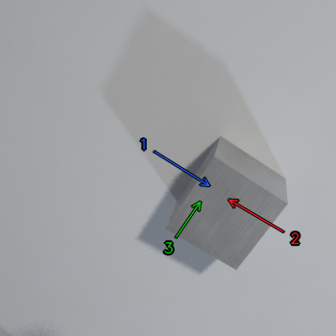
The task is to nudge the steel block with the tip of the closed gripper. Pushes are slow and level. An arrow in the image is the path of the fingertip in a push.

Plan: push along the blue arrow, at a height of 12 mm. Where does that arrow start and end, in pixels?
From [154, 151] to [209, 185]

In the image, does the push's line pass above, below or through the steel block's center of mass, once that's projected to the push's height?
Through it

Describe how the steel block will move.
It slides along with almost no turn.
